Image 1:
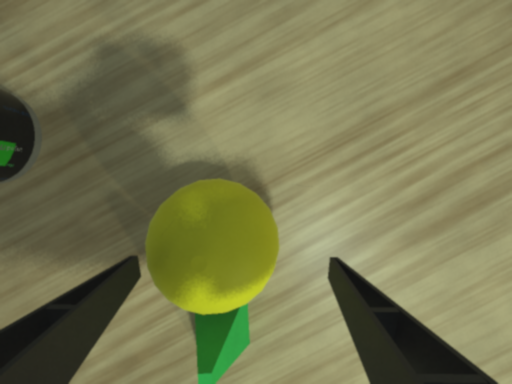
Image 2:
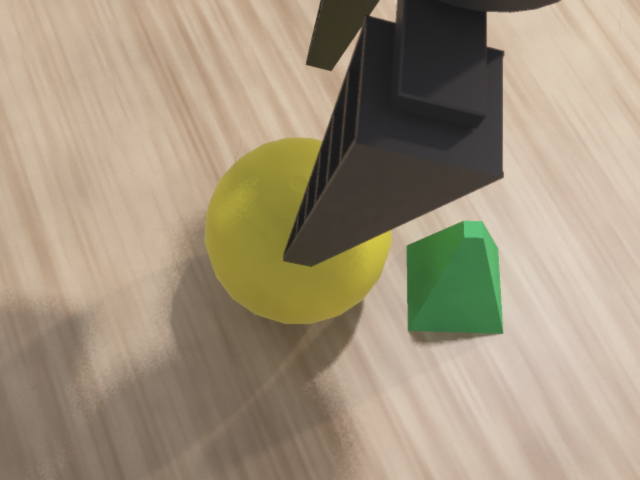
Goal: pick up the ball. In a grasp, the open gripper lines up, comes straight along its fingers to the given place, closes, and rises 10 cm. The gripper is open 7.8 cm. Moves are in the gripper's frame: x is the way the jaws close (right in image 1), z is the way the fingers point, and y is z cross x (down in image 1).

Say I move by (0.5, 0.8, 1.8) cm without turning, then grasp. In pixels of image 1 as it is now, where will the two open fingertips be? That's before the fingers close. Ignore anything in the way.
(170, 257) and (326, 258)

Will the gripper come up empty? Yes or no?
Yes

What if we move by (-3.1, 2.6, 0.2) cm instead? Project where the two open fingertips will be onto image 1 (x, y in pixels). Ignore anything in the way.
(81, 311) and (252, 312)

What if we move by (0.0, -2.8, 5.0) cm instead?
(176, 175) and (307, 175)

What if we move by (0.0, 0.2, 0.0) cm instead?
(140, 270) and (328, 271)

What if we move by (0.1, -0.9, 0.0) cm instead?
(138, 247) and (332, 249)

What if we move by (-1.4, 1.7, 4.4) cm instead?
(156, 247) and (281, 248)

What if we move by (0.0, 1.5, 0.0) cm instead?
(144, 296) and (325, 297)

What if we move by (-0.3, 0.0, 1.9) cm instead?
(153, 243) and (311, 244)
